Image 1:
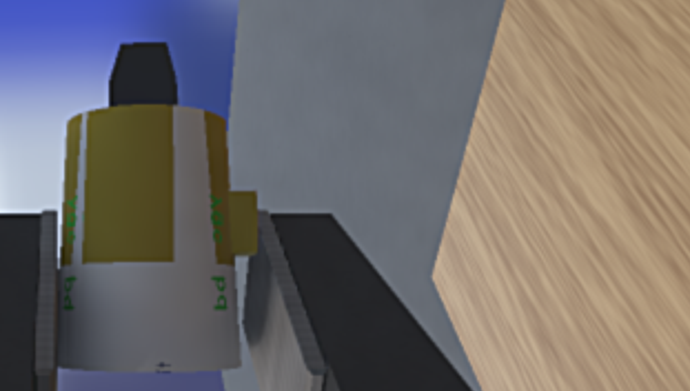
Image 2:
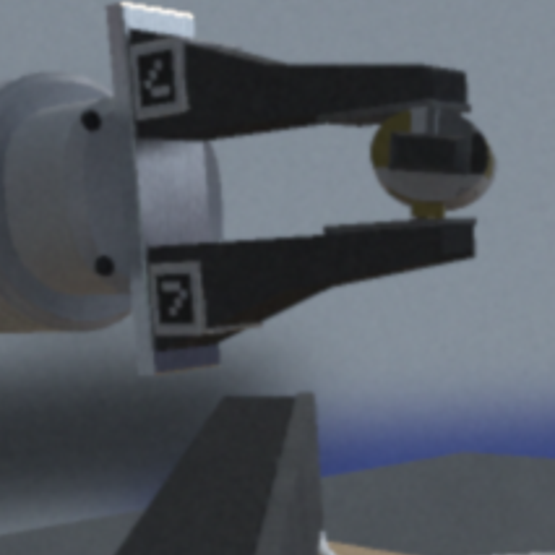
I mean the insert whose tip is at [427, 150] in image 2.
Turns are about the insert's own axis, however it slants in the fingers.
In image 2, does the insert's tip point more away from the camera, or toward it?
Toward

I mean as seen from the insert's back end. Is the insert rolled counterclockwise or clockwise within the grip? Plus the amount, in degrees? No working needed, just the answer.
Counterclockwise, 7 degrees
